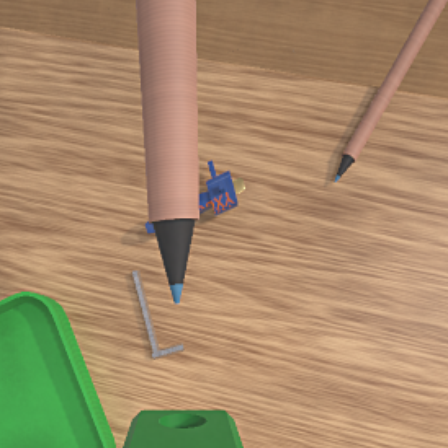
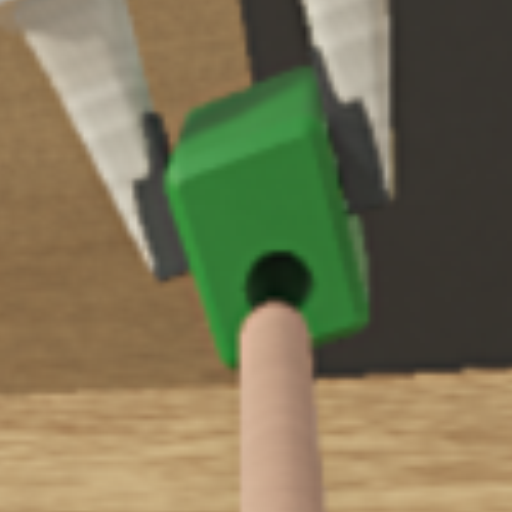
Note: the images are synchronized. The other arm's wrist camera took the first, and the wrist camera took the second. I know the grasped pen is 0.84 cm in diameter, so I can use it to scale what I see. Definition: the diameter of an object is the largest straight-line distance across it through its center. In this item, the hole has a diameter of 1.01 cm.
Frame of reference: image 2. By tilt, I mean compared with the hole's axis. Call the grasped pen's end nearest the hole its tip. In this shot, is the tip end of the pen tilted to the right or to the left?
It's tilted to the left.
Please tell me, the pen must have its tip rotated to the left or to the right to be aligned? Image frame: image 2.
To the right.
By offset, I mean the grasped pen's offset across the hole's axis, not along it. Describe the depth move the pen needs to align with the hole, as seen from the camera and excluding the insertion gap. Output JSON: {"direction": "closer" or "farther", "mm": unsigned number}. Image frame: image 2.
{"direction": "farther", "mm": 4}
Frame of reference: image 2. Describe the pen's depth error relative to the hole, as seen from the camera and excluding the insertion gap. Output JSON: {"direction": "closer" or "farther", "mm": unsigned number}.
{"direction": "closer", "mm": 4}
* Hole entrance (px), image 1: [182, 420]
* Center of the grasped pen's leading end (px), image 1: [176, 303]
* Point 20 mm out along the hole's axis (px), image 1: [182, 319]
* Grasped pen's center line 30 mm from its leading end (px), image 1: [168, 86]
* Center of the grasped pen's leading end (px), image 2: [273, 307]
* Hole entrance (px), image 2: [279, 287]
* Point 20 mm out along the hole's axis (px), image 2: [275, 335]
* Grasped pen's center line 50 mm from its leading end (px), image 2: [280, 463]
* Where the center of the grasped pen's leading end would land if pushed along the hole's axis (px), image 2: [277, 254]
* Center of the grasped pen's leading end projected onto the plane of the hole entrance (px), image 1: [176, 427]
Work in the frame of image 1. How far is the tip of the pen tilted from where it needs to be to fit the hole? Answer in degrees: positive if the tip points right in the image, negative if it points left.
+2°
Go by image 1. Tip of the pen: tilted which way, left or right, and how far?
2° to the right
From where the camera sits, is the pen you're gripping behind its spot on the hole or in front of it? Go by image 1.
In front
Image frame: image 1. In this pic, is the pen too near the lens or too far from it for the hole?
Too near
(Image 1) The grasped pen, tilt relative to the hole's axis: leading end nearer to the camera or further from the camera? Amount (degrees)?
Nearer, 1°
